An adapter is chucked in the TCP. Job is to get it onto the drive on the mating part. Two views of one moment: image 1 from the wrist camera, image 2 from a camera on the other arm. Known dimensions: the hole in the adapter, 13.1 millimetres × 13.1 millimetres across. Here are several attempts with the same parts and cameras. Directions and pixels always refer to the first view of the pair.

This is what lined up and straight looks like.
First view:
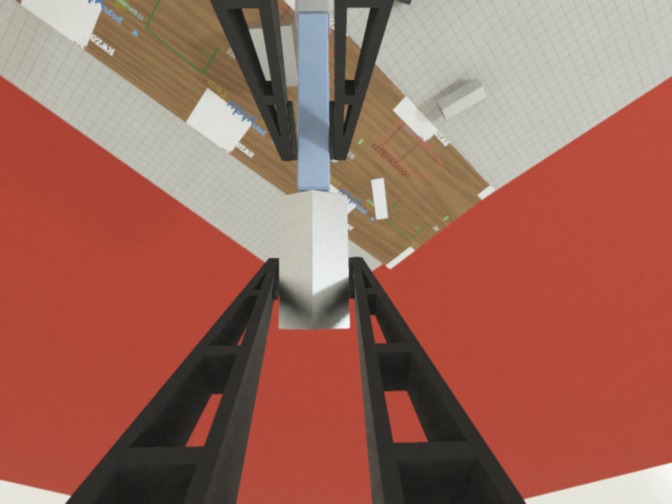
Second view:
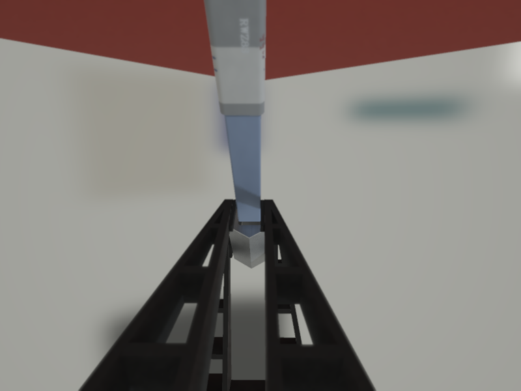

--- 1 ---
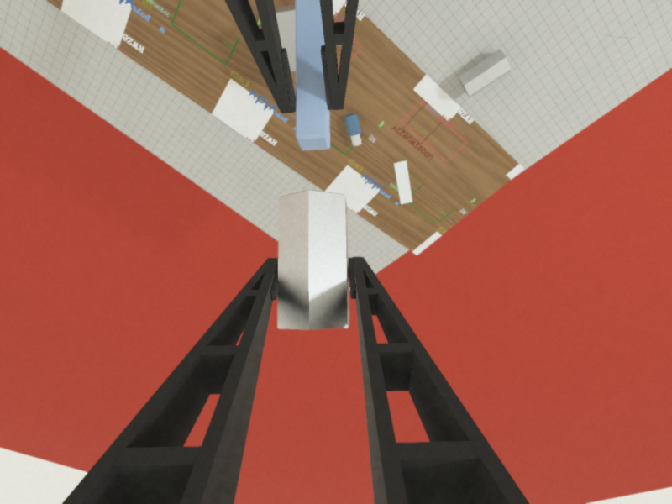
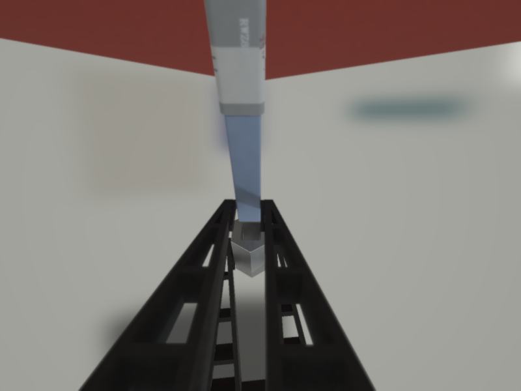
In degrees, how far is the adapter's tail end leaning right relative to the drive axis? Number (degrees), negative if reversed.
0
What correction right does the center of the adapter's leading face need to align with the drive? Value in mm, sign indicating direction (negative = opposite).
-0.1
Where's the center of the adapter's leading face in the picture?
(314, 200)
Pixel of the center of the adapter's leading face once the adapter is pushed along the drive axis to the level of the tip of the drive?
(313, 144)

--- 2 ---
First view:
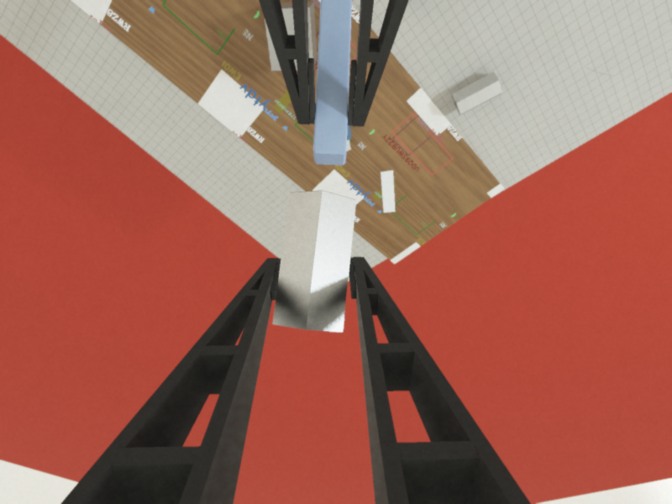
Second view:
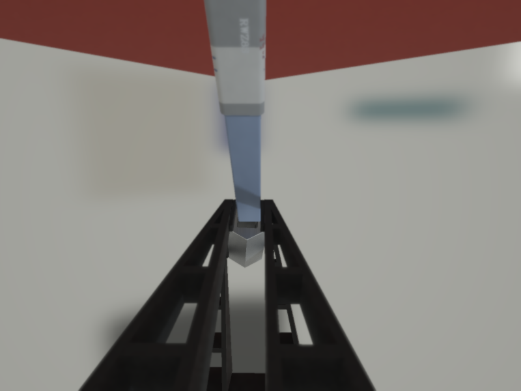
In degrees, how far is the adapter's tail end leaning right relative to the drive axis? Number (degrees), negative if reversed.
-4
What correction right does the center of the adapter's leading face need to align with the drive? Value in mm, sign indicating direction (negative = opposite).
1.8
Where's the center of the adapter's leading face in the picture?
(323, 201)
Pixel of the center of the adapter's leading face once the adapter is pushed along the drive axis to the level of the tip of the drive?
(325, 164)

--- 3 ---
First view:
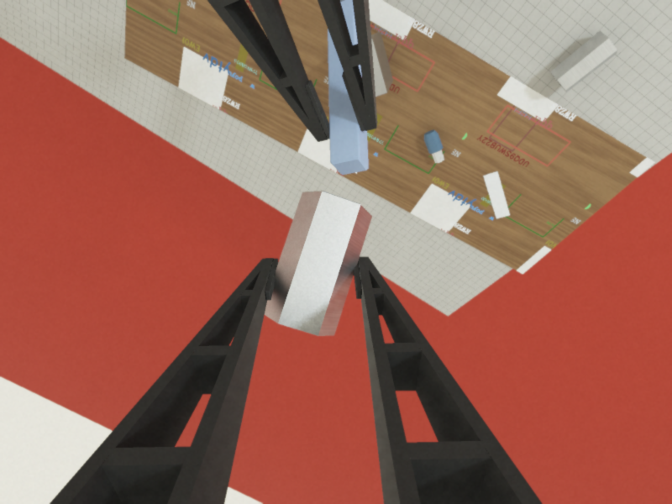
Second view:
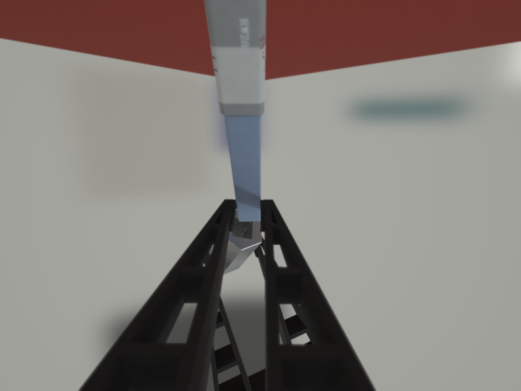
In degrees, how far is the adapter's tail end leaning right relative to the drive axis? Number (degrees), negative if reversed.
-19
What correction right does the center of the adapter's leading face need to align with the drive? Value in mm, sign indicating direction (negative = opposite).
5.2
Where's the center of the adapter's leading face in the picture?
(337, 203)
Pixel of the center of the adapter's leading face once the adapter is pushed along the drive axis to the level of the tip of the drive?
(337, 167)
